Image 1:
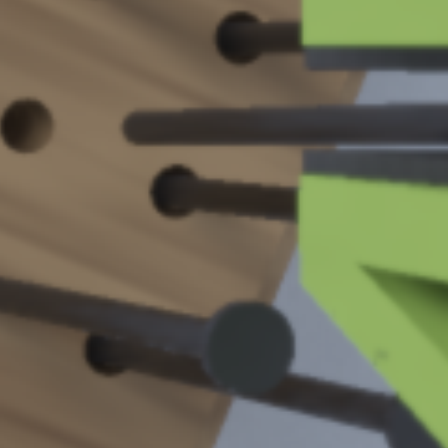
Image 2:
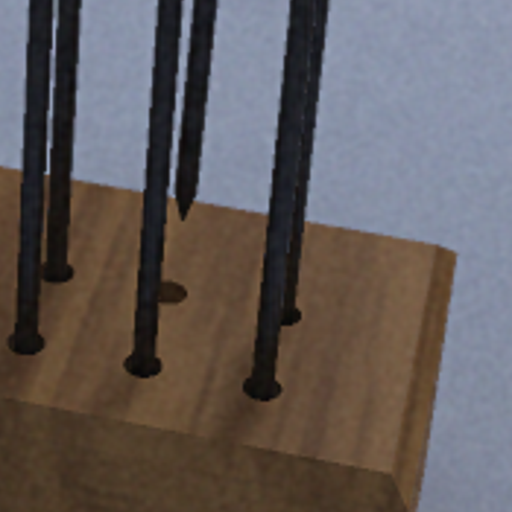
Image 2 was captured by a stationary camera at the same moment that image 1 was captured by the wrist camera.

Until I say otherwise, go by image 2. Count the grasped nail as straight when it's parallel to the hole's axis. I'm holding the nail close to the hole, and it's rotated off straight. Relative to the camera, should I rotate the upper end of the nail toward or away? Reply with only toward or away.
toward

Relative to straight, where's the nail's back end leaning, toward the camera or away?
It's leaning away from the camera.

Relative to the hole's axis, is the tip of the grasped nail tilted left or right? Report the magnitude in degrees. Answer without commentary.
1° left

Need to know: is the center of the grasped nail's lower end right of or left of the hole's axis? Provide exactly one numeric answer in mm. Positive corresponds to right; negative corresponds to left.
1

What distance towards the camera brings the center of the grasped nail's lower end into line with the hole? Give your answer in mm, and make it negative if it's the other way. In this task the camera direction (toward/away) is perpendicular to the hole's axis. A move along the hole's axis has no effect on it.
-2

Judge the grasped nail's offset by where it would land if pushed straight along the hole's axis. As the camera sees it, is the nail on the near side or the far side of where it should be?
the near side
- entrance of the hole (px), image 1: (26, 125)
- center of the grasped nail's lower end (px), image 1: (123, 128)
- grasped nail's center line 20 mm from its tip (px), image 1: (248, 126)
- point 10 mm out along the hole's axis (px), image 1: (84, 130)
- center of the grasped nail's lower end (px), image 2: (182, 220)
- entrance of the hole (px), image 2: (168, 292)
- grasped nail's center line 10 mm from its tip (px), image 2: (193, 113)
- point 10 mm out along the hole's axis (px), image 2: (176, 192)
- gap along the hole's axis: 9 mm
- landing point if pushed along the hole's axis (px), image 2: (175, 311)
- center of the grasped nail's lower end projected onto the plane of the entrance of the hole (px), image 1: (69, 124)

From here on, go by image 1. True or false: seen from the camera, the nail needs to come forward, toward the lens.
True

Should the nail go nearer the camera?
Yes
